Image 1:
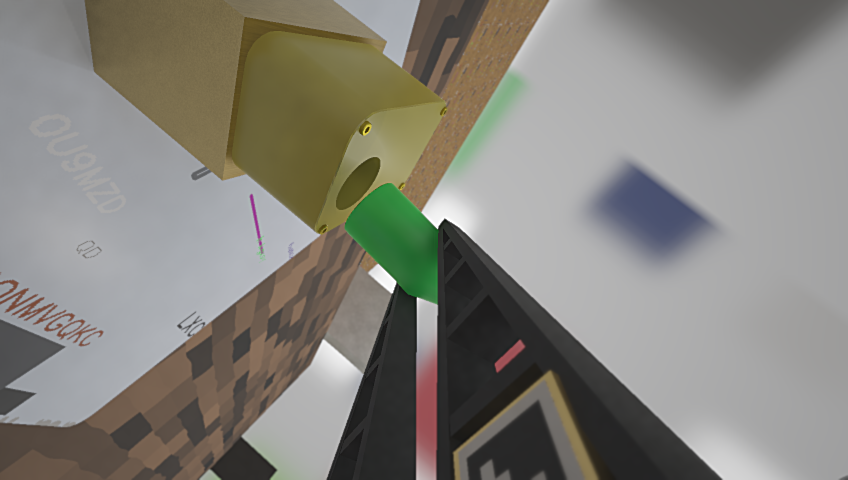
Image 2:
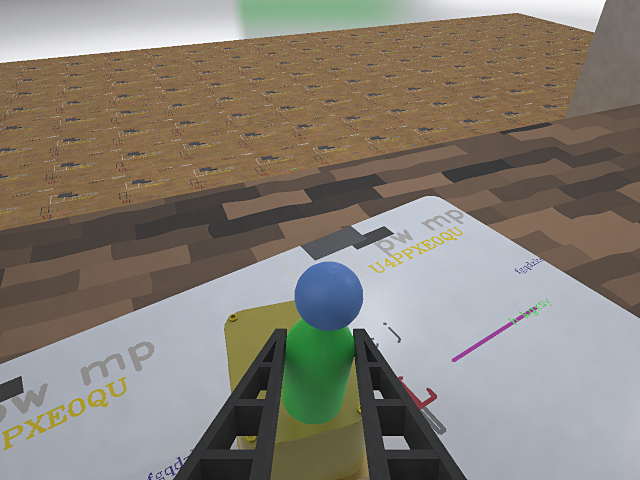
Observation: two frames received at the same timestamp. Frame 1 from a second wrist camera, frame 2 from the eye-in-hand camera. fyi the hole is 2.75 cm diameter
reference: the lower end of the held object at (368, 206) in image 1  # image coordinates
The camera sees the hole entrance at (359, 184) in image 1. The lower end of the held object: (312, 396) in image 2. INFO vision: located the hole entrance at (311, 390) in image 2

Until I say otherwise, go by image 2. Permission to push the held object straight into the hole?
No. Tilt the held object's rear end 6° left, pivoting on its leading end. Shift the held object 11 mm to the far side. Then guide it straight in.
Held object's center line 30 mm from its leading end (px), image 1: (423, 261)
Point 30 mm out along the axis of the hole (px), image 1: (414, 229)
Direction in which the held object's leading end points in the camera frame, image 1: [-0.70, -0.71, 0.05]
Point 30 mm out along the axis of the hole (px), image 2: (310, 347)
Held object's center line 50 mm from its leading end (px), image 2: (325, 314)
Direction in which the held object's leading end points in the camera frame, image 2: [-0.10, 0.78, 0.62]
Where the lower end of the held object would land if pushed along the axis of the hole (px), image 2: (312, 412)
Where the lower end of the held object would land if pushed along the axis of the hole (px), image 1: (344, 187)
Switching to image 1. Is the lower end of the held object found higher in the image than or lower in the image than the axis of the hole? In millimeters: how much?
Lower, 5 mm
